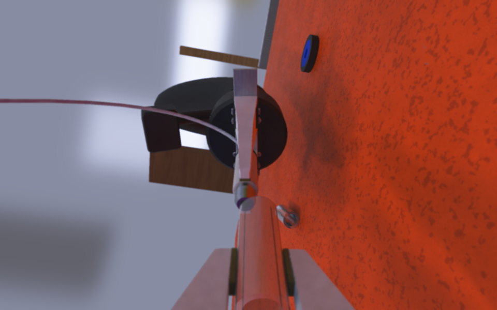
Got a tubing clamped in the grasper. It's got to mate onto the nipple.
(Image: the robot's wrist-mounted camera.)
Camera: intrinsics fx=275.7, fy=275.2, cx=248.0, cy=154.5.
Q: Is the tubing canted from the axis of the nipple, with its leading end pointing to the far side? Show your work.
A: Leading end at (258, 210)
30 mm back along its center line: (260, 259)
If it were straight, that would be at (260, 257)
The difference has a component of 2.5 px to the far side
At about 1.84 px/mm, that's 2.5 / 1.84 = 1.4 mm
Its rear end leans asin(1.4 / 30) = 3° that way, so its leading end points to the near side
So: no

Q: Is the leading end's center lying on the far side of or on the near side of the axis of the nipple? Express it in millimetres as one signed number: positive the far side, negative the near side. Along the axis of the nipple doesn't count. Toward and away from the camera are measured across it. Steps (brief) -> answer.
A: Leading end at (258, 210), nipple at (245, 204)
Gap along the axis ≈ 23.0 mm
Pushed straight on, it lands at (257, 186)
Its miss has a component of 18.1 px to the near side
Scale that way ≈ 1.43 px/mm
Offset = 18.1 / 1.43 = 12.7 mm
So: -12.7

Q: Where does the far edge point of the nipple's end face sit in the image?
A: (245, 211)

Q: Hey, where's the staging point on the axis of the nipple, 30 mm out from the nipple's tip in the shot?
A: (244, 240)
